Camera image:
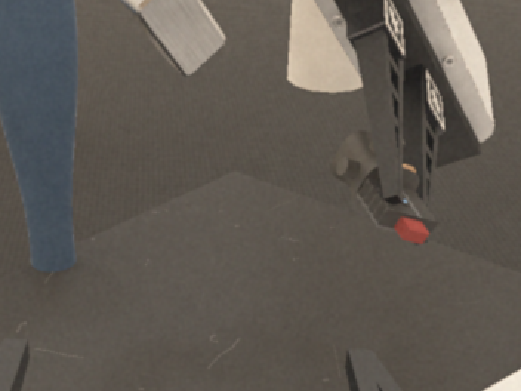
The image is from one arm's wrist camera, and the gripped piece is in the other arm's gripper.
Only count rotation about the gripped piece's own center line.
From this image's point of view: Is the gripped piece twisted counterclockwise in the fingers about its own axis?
Yes
